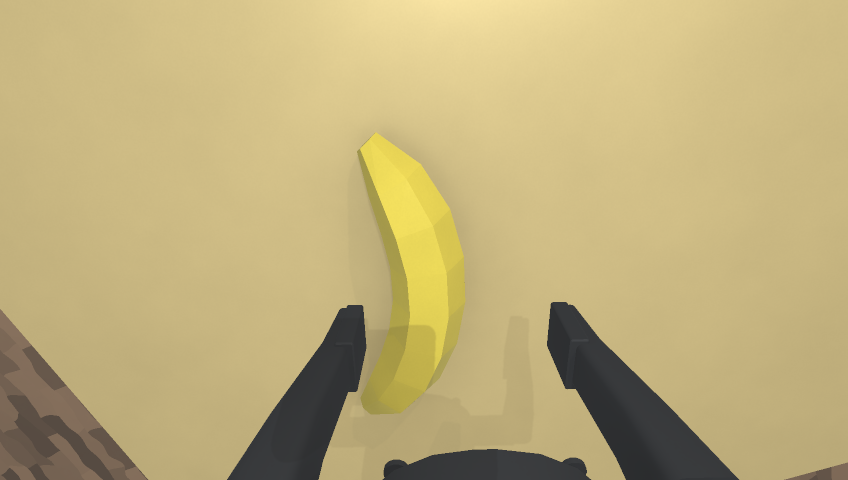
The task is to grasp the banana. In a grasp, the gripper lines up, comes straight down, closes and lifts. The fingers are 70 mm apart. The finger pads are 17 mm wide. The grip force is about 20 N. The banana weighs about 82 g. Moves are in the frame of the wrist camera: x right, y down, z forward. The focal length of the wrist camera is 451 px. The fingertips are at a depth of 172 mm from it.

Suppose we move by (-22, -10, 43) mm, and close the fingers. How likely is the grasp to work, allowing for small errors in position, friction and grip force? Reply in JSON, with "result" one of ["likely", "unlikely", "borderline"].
{"result": "likely"}

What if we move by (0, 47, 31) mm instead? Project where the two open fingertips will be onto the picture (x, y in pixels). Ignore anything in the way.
(374, 417) and (529, 416)

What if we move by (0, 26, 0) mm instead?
(365, 395) and (548, 393)

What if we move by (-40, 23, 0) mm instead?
(260, 386) and (442, 384)

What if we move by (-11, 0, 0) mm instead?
(335, 326) and (518, 324)
